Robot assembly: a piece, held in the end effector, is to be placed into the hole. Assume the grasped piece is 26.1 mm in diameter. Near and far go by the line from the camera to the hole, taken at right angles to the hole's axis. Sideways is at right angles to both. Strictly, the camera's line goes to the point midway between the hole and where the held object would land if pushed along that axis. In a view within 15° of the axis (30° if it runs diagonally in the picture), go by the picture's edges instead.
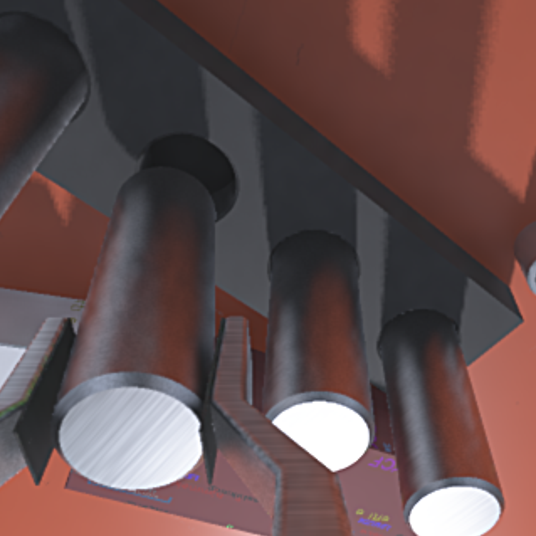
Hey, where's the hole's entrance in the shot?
[187, 181]
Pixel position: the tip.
[166, 211]
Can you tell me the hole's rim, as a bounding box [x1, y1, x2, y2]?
[138, 135, 235, 224]
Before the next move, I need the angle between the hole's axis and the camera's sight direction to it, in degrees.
27°
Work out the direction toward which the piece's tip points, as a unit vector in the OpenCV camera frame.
[-0.15, -0.57, 0.81]
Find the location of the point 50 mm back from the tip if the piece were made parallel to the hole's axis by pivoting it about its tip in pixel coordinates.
[129, 323]
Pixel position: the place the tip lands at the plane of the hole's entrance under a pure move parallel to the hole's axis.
[171, 193]
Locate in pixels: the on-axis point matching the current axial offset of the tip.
[182, 198]
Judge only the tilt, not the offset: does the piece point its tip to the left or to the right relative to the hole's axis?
left
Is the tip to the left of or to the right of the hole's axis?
left
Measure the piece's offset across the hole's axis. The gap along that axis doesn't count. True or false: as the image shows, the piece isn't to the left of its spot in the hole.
False
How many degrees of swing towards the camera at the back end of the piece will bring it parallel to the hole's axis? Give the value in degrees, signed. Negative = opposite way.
-5
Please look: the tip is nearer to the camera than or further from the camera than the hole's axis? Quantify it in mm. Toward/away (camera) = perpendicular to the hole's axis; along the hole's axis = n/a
further, 5.2 mm
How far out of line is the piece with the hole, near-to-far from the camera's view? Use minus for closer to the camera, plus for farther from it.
+5.2 mm
